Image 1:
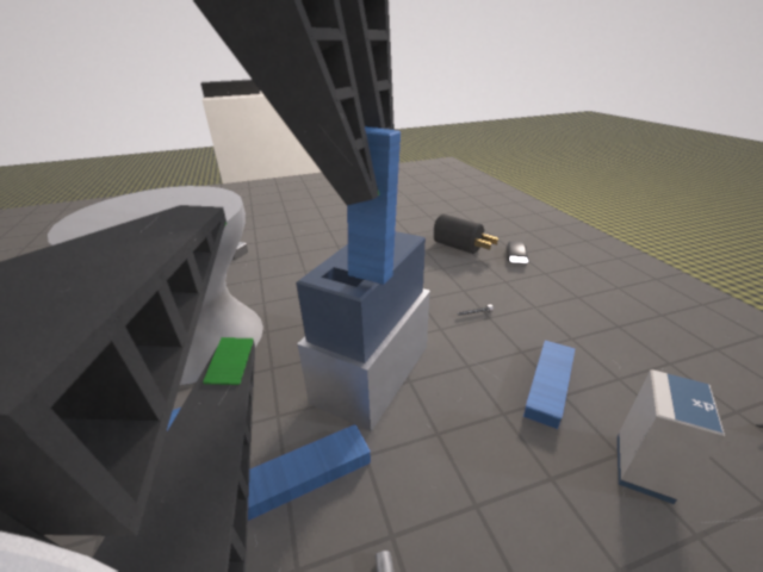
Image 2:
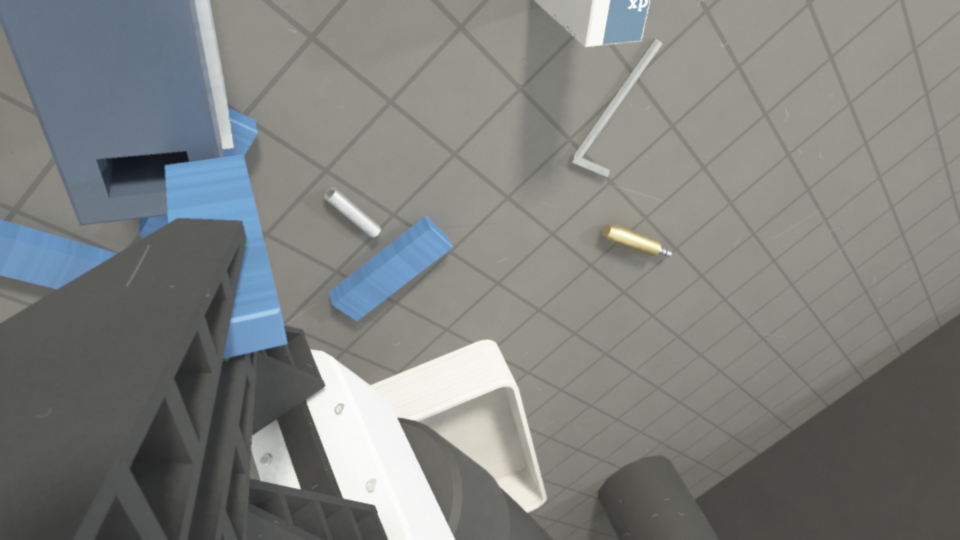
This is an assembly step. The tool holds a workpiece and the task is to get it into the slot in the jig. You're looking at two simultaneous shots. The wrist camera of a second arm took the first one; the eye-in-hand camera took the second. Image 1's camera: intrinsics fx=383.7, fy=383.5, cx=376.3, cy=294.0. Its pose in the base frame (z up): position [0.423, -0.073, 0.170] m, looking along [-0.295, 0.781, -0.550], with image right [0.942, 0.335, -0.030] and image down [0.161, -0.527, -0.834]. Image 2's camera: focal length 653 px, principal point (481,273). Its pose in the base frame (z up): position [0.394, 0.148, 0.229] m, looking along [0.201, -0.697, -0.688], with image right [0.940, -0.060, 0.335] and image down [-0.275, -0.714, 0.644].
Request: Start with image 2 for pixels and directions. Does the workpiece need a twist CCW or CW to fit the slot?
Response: It needs a 2° twist CW.
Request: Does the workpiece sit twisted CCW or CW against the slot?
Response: It sits twisted 2° CCW.
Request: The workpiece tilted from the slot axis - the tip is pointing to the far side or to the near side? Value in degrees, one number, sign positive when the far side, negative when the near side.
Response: 4
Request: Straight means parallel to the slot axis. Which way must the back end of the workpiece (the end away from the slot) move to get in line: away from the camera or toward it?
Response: Away from the camera
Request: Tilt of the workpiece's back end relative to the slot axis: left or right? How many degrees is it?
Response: 1 deg right
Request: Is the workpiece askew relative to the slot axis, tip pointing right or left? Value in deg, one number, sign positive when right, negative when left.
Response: -1
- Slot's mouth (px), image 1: (344,276)
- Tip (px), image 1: (370,276)
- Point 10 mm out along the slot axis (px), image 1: (342,256)
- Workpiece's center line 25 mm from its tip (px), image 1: (371,221)
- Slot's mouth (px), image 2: (147,174)
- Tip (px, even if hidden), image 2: (208,175)
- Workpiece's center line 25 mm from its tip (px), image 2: (217,232)
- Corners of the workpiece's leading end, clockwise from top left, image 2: (168,166), (240,155), (246,183), (176,194)
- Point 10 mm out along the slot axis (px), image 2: (147,198)
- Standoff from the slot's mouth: 3 mm
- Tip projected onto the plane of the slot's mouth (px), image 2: (208,167)
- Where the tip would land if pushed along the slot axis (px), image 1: (370,283)
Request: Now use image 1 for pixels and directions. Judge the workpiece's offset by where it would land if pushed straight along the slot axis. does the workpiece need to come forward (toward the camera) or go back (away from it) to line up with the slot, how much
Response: back, 7 mm
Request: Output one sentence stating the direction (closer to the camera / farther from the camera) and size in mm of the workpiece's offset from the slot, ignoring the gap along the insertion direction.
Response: The workpiece is 7 mm closer to the camera.
